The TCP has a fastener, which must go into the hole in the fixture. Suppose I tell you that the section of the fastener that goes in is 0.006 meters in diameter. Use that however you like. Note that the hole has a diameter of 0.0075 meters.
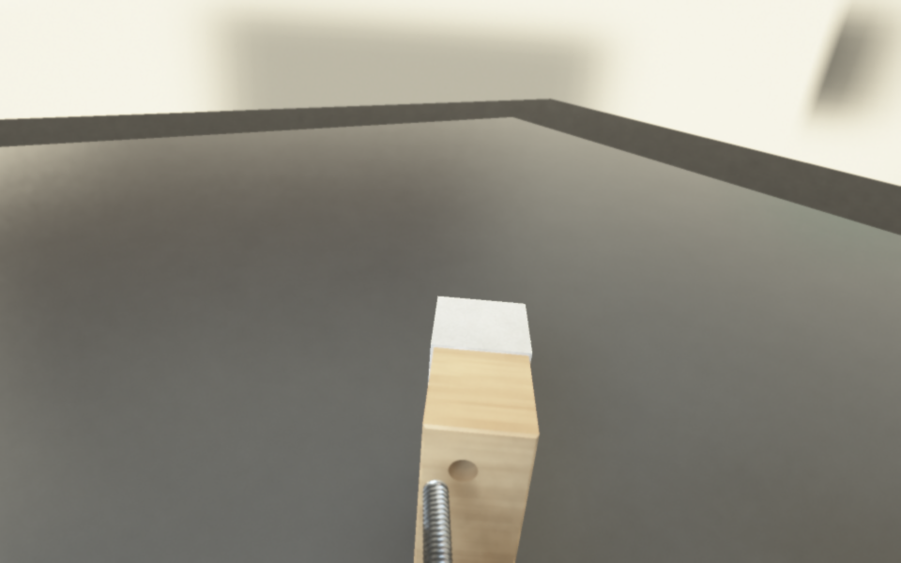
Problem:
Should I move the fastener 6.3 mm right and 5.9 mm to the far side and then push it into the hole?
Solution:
No. Tilt the fastener's tail end 6° left, pivoting on its tip. Then make that move, and slide it straight in.
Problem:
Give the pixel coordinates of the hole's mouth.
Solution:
[463, 470]
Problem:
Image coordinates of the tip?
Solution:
[435, 488]
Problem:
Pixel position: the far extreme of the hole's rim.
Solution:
[462, 481]
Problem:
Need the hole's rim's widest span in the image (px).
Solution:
30
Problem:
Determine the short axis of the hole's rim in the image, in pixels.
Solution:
22
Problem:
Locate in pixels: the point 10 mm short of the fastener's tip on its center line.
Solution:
[436, 525]
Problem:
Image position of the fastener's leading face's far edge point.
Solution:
[435, 497]
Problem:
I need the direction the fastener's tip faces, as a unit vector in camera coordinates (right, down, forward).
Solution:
[-0.05, -0.45, 0.89]
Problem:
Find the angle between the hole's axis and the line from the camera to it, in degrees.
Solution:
45
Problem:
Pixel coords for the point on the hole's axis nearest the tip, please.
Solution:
[461, 509]
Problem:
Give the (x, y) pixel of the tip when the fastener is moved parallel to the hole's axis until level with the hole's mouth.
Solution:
[439, 451]
